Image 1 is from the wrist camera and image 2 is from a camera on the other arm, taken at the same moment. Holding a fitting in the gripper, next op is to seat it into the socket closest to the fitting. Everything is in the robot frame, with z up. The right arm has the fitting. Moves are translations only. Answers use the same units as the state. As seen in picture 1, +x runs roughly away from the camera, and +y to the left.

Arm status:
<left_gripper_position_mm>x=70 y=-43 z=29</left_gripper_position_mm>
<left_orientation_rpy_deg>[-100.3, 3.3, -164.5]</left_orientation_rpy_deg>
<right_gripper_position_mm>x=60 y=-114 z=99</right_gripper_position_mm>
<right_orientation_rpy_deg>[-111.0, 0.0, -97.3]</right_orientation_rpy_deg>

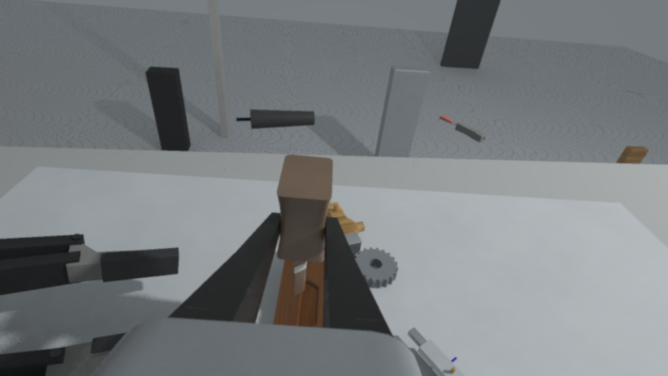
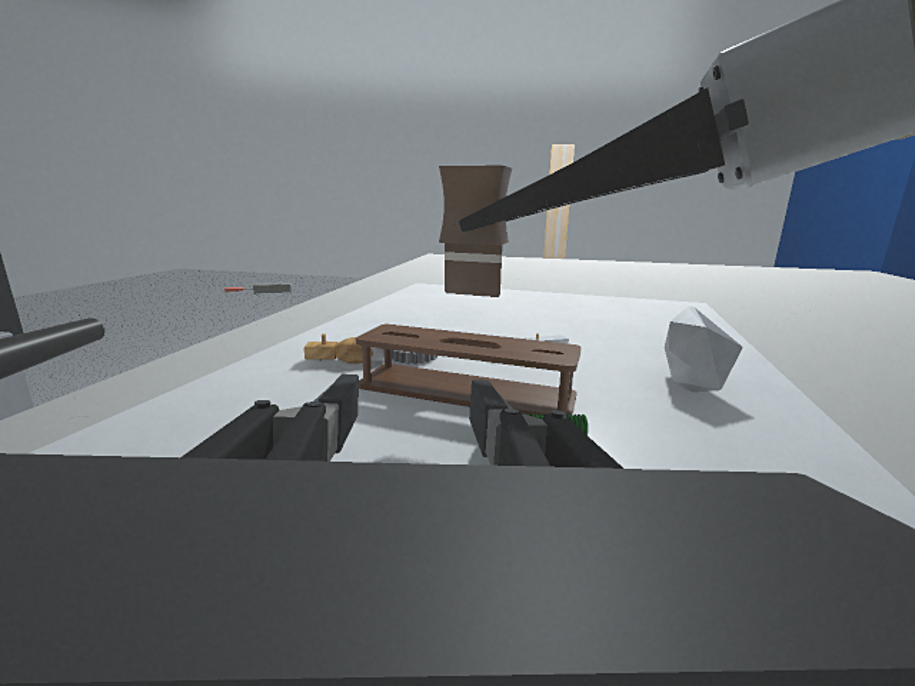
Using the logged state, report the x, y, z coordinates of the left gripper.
x=70 y=-43 z=29
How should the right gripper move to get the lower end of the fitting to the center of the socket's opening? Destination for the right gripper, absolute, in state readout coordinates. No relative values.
x=62 y=-120 z=69
